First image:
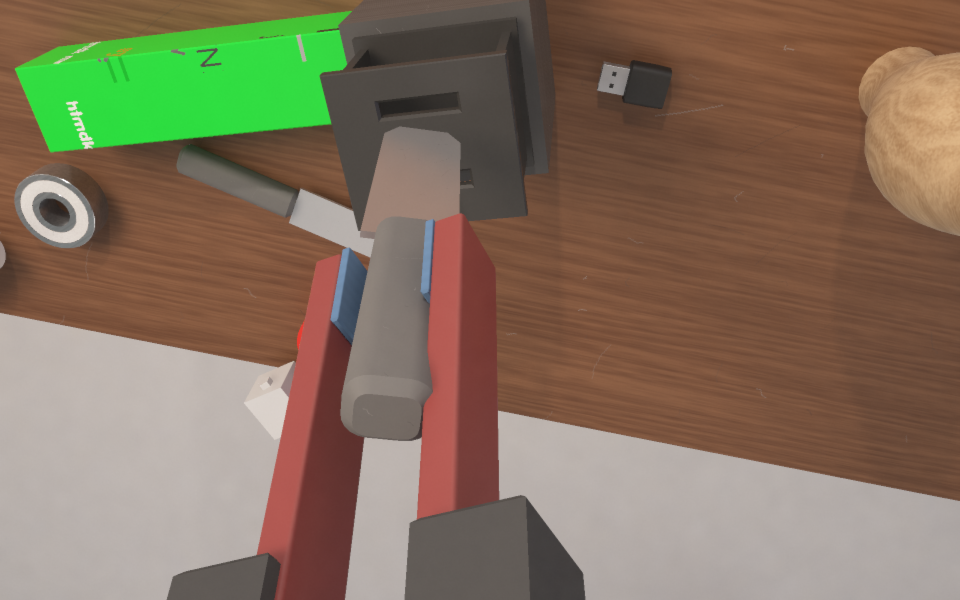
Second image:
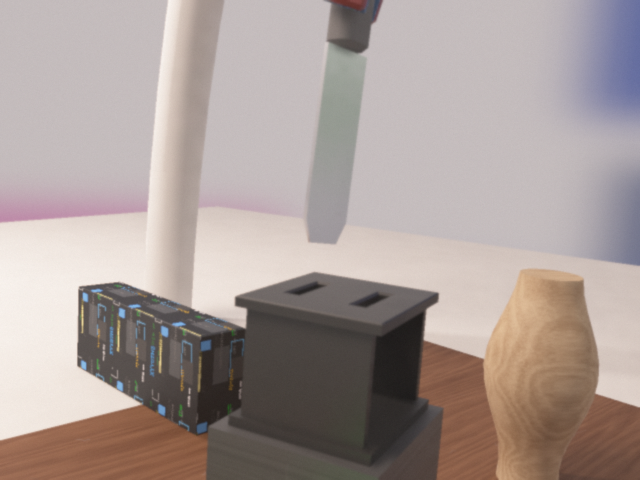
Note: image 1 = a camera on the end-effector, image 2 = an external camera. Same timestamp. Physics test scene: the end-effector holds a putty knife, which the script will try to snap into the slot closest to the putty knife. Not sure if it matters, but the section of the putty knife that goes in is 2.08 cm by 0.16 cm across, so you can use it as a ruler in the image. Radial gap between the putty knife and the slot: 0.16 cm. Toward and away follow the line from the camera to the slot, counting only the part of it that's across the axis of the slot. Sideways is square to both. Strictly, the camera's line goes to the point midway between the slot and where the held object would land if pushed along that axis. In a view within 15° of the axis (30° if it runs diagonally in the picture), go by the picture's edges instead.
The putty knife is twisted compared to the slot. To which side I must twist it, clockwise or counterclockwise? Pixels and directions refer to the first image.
Counterclockwise

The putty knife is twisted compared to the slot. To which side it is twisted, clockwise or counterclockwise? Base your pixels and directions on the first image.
Clockwise

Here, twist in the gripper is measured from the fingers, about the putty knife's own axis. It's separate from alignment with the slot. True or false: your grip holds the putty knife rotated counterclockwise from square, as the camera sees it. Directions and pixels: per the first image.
False

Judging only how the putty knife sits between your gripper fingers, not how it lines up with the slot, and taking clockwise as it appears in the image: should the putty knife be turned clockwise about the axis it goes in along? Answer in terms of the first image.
No

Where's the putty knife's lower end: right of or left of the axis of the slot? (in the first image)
right

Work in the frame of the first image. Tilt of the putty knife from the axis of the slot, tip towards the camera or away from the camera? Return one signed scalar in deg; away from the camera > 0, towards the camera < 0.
4

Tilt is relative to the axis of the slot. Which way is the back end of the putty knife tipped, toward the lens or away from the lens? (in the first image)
Toward the lens

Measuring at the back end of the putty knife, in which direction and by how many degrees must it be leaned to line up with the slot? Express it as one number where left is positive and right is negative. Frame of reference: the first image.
+6°

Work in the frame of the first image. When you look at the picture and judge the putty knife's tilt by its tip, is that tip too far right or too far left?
The tip is too far left.
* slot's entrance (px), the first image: (418, 107)
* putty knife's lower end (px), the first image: (423, 130)
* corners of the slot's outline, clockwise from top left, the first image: (377, 103), (456, 94), (458, 110), (380, 119)
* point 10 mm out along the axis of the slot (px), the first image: (412, 118)
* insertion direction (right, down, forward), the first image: [0.10, -0.52, 0.85]
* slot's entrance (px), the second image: (308, 287)
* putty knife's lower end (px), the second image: (322, 243)
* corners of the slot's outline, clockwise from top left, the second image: (286, 292), (318, 281), (329, 283), (298, 294)
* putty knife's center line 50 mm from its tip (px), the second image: (340, 101)
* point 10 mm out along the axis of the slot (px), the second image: (310, 259)
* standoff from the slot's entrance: 15.6 mm
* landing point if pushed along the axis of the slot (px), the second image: (319, 286)
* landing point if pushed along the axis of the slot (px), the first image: (432, 112)

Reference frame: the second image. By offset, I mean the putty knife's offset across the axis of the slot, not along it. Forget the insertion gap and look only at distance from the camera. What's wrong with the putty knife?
Too far from the camera.

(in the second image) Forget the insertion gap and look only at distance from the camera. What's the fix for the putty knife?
Move it toward the camera.
